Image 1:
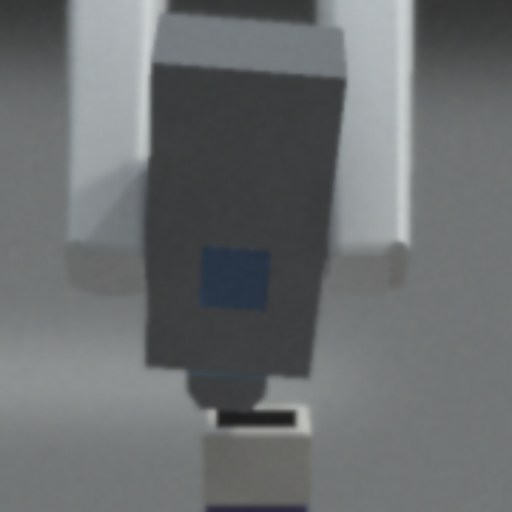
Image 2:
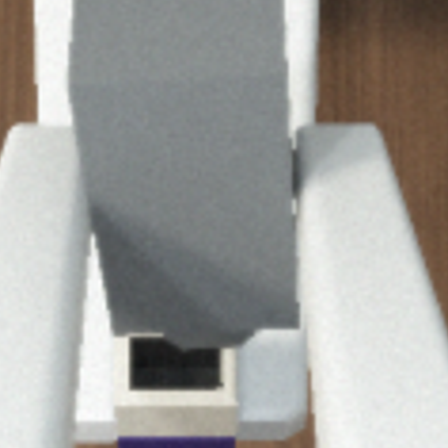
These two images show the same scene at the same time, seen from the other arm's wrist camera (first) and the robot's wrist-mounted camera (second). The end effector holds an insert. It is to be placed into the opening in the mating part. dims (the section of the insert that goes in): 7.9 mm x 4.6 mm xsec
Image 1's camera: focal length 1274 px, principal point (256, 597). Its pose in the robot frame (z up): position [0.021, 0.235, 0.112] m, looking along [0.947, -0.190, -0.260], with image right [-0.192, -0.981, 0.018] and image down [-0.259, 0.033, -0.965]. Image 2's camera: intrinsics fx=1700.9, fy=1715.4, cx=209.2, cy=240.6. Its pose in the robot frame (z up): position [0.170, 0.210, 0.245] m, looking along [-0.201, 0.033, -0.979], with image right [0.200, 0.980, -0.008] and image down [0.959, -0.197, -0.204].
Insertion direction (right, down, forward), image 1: [0.00, 0.86, 0.51]
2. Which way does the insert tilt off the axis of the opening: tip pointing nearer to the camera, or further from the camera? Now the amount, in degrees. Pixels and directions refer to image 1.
Further, 13.7°
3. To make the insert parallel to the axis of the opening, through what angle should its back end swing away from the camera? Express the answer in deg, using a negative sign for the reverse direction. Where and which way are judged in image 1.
13.7
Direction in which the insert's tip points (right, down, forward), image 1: [-0.08, 0.71, 0.70]
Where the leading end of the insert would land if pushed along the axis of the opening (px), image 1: (225, 424)
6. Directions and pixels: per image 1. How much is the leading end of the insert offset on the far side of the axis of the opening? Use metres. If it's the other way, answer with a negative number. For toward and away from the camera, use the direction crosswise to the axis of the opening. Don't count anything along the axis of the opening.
-0.0015
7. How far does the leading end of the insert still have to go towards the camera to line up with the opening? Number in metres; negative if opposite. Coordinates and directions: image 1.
-0.0015
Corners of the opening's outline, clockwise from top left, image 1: (216, 408), (296, 408), (297, 428), (215, 428)
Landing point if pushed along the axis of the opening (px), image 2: (211, 346)
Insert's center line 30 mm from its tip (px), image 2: (183, 84)
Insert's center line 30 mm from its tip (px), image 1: (245, 110)
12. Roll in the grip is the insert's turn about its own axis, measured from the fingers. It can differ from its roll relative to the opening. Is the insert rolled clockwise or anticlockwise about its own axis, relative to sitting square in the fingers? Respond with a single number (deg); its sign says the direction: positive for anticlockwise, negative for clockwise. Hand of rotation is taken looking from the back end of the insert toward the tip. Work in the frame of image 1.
-0.5
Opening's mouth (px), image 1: (256, 418)
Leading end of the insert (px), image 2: (211, 334)
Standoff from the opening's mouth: 0.0025 m
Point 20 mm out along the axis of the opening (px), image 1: (256, 222)
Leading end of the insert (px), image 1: (225, 401)
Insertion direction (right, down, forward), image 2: [-0.01, 0.46, 0.89]
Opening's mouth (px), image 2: (175, 362)
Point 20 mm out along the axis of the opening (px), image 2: (173, 260)
